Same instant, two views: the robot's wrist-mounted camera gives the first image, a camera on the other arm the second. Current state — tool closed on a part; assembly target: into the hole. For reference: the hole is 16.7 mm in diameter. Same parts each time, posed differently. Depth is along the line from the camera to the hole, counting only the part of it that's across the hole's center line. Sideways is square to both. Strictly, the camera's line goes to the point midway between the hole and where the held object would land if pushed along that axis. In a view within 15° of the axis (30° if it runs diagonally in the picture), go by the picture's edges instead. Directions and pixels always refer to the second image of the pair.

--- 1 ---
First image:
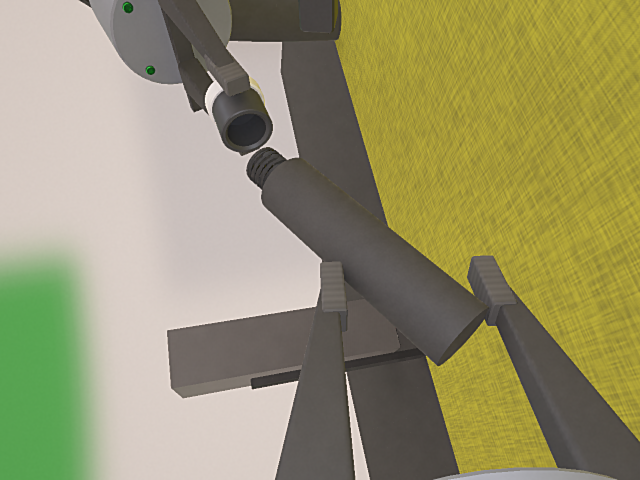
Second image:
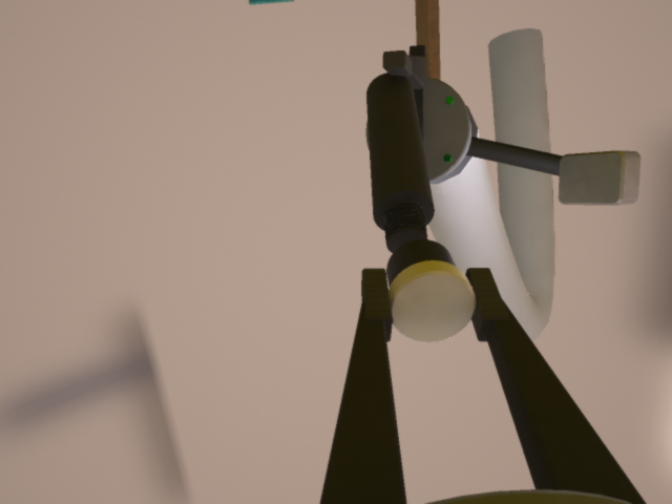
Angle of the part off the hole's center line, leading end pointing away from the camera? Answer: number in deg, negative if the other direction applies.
+20
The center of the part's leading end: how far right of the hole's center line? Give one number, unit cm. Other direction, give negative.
-0.15
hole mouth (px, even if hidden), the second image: (419, 268)

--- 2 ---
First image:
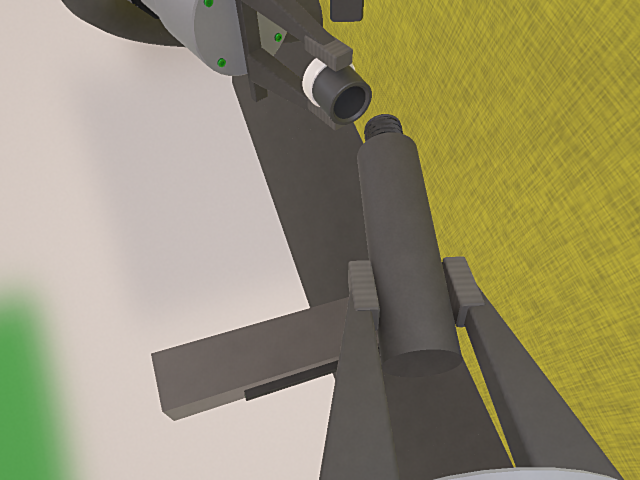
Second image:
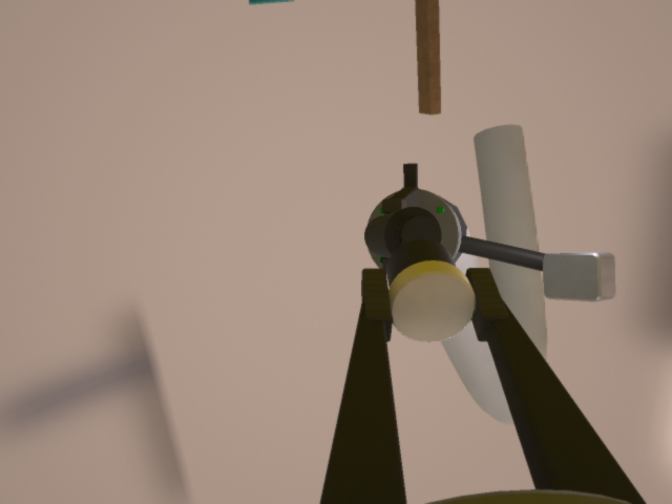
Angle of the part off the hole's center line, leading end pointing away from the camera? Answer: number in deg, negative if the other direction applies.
-24
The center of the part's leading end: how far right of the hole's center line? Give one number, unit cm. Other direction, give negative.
+0.45
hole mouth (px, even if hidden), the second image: (419, 268)

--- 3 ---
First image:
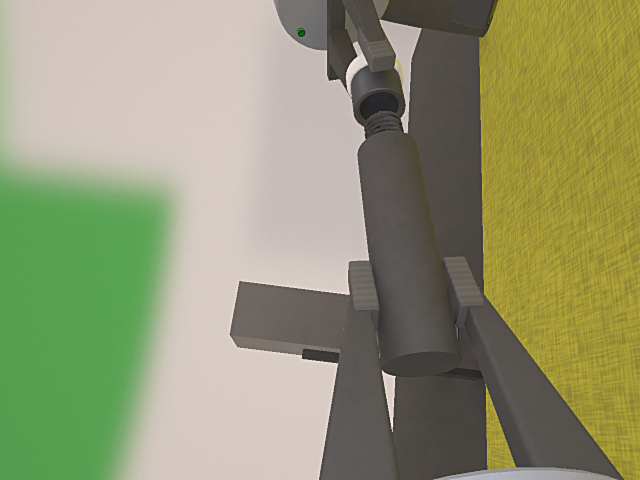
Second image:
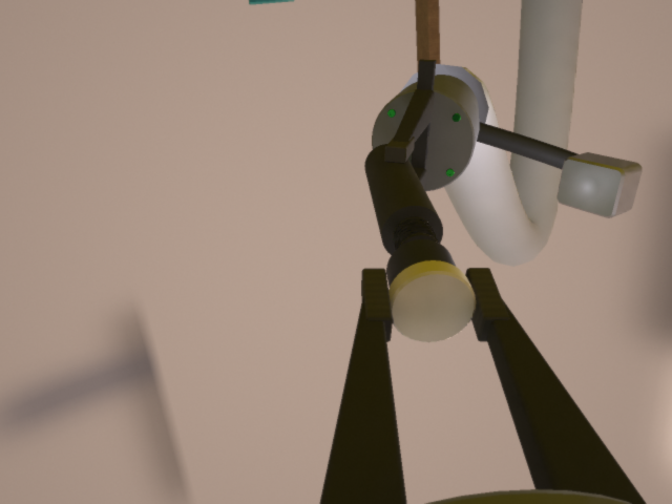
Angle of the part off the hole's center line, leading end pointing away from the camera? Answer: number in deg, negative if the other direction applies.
0
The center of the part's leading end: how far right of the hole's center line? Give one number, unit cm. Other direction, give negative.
+0.17
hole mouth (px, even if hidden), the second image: (419, 268)

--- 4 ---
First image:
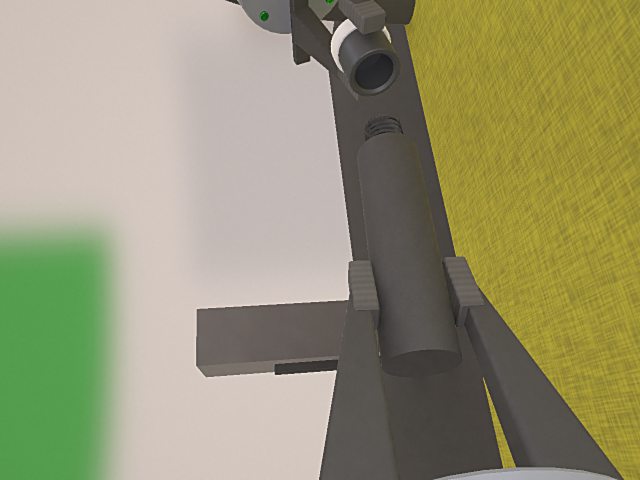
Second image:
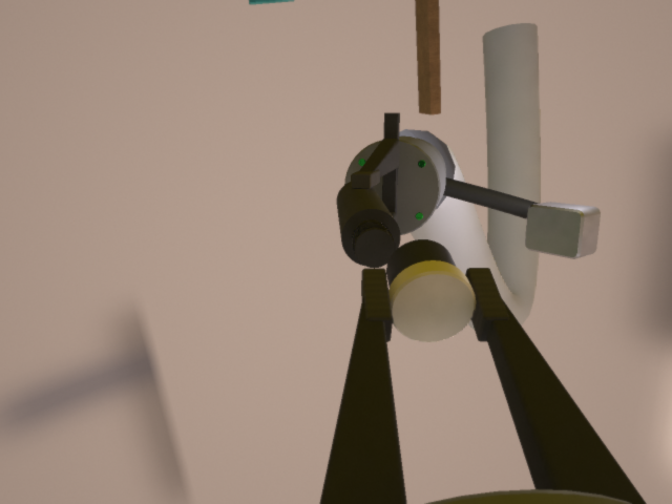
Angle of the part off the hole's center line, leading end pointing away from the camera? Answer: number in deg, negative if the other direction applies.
-11
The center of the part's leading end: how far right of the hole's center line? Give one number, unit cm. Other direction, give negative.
-1.35
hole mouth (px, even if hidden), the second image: (419, 268)

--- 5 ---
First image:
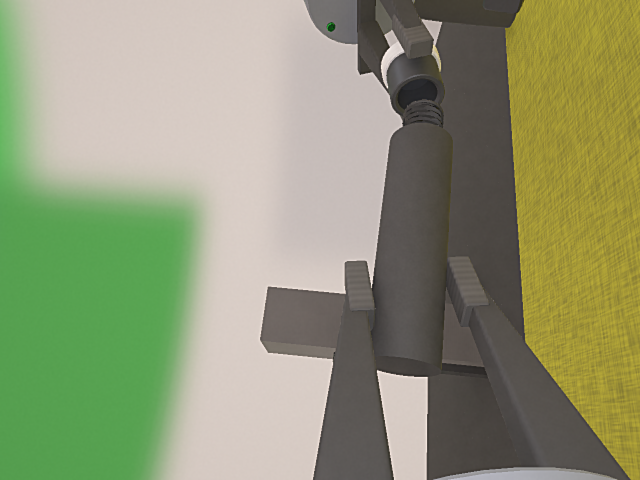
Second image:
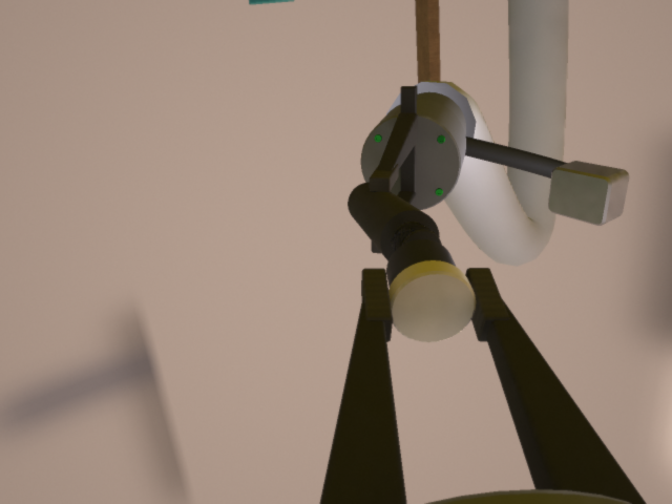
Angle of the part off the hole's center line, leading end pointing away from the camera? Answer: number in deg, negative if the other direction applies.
-9
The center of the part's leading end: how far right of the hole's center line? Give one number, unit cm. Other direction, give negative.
+0.28
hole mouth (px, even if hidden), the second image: (419, 268)
